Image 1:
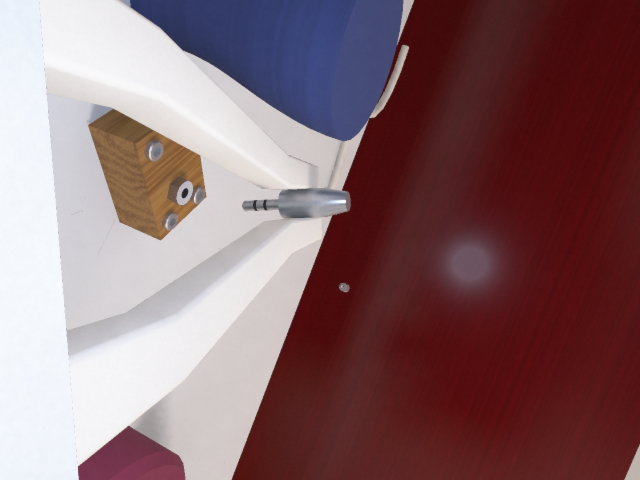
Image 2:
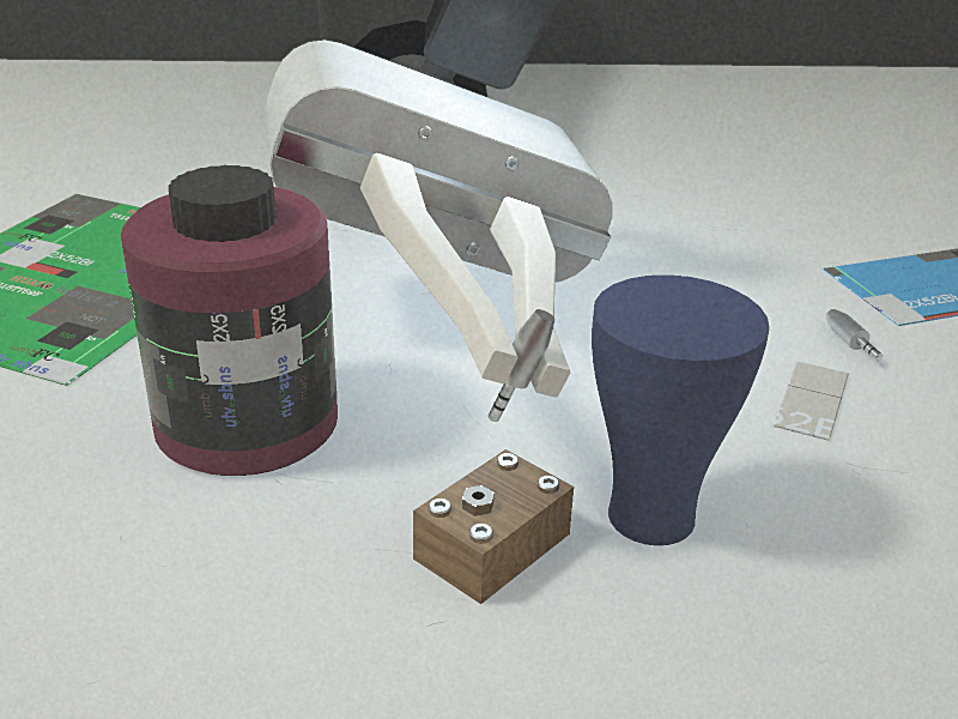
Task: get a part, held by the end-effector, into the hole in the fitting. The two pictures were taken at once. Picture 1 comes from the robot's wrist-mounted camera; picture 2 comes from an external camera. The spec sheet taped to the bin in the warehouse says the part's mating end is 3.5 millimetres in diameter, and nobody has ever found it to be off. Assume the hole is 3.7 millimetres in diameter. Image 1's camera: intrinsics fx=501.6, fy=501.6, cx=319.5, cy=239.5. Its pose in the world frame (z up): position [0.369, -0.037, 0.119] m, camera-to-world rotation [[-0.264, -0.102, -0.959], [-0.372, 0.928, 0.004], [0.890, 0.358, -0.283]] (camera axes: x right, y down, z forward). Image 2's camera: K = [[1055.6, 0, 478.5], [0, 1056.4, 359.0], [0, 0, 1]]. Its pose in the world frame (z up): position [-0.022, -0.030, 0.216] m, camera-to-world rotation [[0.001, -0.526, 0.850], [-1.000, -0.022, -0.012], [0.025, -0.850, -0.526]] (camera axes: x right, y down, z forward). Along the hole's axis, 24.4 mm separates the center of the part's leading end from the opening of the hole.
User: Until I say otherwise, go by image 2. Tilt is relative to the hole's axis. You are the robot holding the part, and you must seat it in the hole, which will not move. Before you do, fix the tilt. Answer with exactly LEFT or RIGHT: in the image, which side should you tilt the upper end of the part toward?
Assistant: LEFT
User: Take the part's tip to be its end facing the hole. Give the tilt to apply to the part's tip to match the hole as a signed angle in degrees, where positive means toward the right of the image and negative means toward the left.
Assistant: +22°
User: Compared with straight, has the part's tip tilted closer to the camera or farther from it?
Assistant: Closer to the camera.
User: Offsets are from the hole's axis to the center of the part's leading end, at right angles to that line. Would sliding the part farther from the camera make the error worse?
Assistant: Yes
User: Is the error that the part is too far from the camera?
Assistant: Yes
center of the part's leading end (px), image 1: (243, 205)
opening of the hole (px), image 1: (184, 193)
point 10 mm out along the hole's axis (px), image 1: (208, 202)
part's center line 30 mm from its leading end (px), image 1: (332, 202)
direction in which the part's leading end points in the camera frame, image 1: [-0.95, 0.02, 0.32]
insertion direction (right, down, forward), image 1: [-0.89, -0.36, 0.28]
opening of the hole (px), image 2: (478, 495)
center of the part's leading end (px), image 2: (492, 419)
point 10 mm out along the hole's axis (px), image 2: (479, 468)
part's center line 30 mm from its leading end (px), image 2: (537, 330)
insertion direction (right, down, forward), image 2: [-0.03, 0.85, 0.53]
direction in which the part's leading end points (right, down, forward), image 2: [-0.39, 0.81, 0.43]
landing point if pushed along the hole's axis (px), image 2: (490, 487)
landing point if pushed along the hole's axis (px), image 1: (182, 181)
